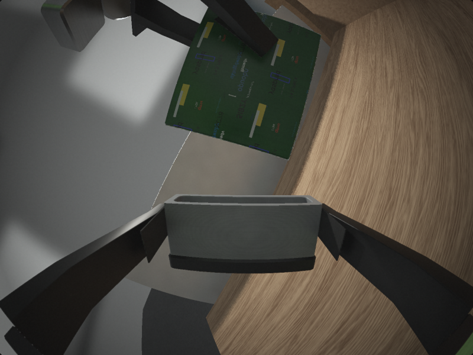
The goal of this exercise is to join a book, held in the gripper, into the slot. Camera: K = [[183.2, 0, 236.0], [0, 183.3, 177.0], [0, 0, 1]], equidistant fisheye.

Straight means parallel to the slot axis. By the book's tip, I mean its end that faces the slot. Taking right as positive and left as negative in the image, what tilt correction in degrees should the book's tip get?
16°

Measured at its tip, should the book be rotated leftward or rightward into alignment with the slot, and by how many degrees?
Rightward, 16°

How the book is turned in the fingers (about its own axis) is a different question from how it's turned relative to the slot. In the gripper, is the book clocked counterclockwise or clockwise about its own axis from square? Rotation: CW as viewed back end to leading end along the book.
Clockwise

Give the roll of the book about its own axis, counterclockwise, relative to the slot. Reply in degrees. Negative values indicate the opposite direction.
3

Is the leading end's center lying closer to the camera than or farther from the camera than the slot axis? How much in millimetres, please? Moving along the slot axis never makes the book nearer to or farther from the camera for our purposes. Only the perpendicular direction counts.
Hard to tell from this view: somewhere between 1.0 mm closer and 10.0 mm farther. A closer look or another angle would help.

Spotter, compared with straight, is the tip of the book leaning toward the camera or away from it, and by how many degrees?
Away from the camera, 4°

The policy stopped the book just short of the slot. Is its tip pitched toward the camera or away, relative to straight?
Its tip is pitched away from the camera.
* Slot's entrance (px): [243, 199]
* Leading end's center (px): [226, 141]
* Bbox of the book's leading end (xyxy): [164, 125, 288, 160]
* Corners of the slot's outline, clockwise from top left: [172, 201], [180, 195], [305, 196], [313, 202]
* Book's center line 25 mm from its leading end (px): [237, 104]
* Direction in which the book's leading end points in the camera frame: [-0.28, 0.94, 0.20]

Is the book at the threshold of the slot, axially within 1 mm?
No
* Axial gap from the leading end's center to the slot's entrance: 37.4 mm
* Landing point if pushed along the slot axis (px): [226, 197]
